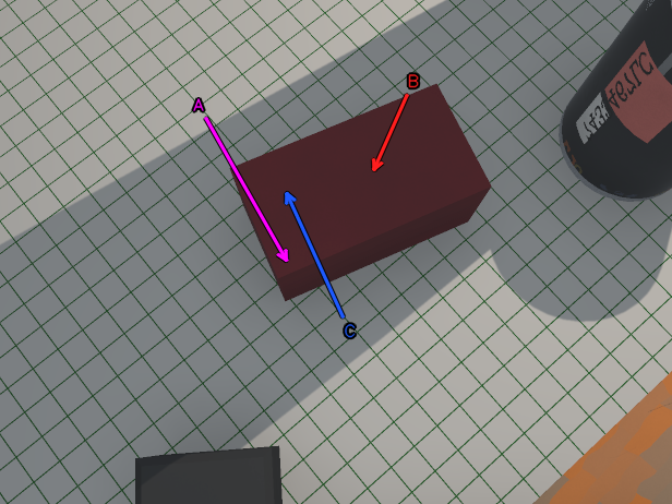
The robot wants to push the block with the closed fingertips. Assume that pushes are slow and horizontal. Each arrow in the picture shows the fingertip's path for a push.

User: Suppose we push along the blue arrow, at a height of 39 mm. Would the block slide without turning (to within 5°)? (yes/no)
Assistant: no

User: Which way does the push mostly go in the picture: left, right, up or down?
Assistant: up
